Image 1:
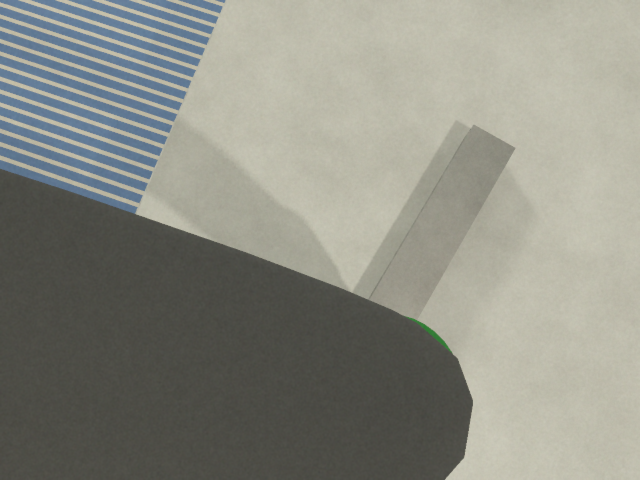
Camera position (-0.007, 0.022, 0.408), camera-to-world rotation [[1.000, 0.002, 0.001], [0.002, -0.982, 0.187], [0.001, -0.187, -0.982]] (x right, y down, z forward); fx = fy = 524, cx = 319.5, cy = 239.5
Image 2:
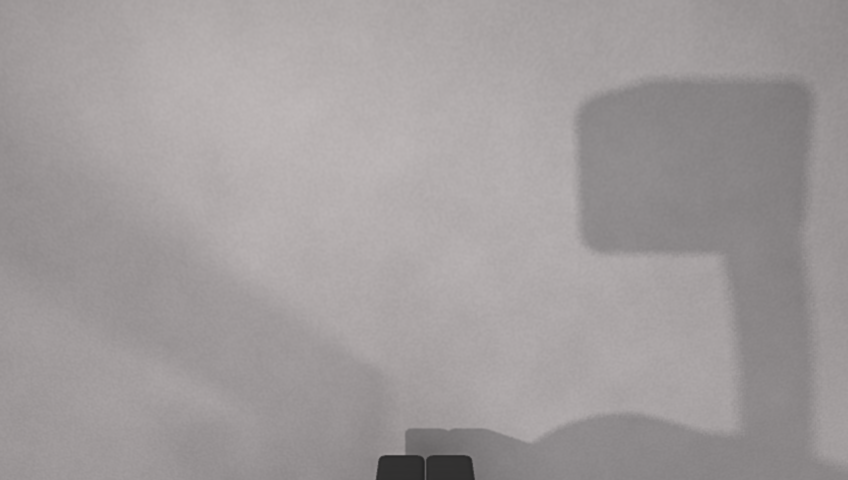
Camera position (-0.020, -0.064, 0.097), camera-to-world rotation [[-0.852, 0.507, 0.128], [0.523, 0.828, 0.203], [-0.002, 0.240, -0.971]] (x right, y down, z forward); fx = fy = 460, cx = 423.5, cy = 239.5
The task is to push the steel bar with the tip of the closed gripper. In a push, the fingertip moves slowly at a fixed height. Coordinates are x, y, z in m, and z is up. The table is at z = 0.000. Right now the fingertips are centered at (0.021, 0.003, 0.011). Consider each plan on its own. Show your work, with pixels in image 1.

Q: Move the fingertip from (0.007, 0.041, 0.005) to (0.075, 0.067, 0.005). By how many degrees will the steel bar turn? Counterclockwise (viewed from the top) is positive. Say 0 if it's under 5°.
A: Center of mass: (432, 240)
Path: (336, 314) to (425, 280)
Looking along the push, its line passes 0.026 m right of the center of mass.
Pushing on the right turns it counterclockwise.
Answer: 28

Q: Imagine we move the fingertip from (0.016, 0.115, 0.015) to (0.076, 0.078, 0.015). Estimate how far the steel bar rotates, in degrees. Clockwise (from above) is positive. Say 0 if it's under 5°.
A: Center of mass: (432, 240)
Path: (348, 216) to (428, 264)
Looking along the push, its line passes 0.018 m right of the center of mass.
Pushing on the right turns it counterclockwise.
Answer: -21

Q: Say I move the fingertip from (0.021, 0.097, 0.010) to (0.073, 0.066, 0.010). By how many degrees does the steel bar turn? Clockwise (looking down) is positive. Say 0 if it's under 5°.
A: Center of mass: (432, 240)
Path: (355, 241) to (423, 281)
Looking along the push, its line passes 0.030 m right of the center of mass.
Pushing on the right turns it counterclockwise.
Answer: -24

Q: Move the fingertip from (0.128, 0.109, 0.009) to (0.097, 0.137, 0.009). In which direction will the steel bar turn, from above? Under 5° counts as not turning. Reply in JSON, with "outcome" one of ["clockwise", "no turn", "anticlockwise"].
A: Center of mass: (432, 240)
Path: (492, 226) to (451, 192)
Looking along the push, its line passes 0.041 m right of the center of mass.
Pushing on the right turns it counterclockwise.
Answer: {"outcome": "anticlockwise"}

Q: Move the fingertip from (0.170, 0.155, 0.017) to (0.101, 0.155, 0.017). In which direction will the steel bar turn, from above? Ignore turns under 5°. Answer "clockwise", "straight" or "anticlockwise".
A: Center of mass: (432, 240)
Path: (545, 166) to (457, 167)
Looking along the push, its line passes 0.057 m right of the center of mass.
Pushing on the right turns it counterclockwise.
Answer: anticlockwise
